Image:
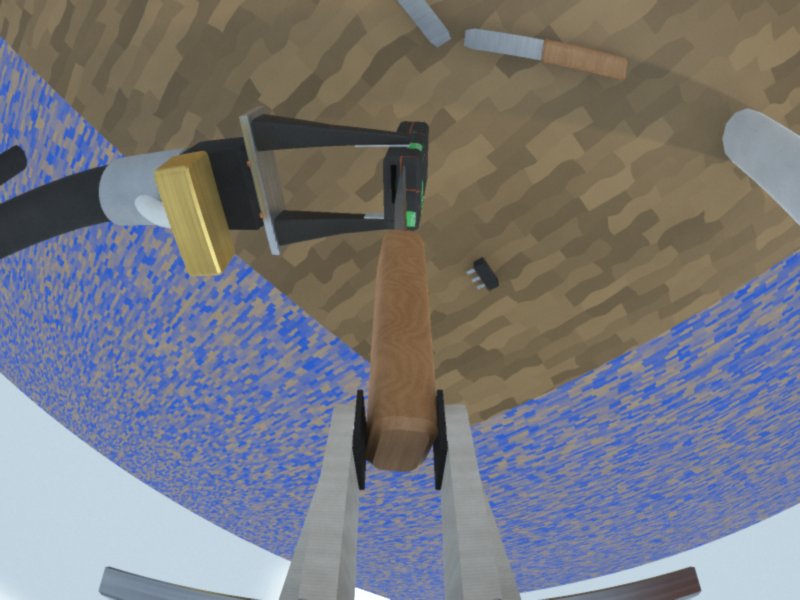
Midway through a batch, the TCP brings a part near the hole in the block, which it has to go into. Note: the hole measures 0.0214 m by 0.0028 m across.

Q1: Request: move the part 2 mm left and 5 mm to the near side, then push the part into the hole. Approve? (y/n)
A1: No. That move goes the wrong way. Swing the part's tail end 6.4° left and 2.6° to the far side, pivoting on its tip. Twist it 11.2° counterclockwise, as seen from its tail end. Shift the part 2 mm left and 5 mm to the far side. Then push it straight in.
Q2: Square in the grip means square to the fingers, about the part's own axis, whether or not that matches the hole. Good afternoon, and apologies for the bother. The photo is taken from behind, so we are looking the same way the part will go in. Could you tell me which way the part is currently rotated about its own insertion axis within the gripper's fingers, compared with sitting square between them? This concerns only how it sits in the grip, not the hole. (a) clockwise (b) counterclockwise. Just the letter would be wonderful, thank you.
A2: a
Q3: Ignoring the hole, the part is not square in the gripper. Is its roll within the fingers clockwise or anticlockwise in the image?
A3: Clockwise
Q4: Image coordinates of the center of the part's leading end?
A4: [399, 178]
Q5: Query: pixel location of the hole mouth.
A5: [393, 184]
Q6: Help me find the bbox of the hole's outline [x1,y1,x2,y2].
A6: [390, 165, 396, 203]
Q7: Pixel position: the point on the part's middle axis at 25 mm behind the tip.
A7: [399, 199]
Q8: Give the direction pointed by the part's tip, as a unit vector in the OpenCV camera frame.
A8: [0.00, -0.62, 0.79]
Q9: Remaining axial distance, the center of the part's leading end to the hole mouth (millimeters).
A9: 0 mm
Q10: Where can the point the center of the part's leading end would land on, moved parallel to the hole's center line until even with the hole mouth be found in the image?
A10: [400, 178]
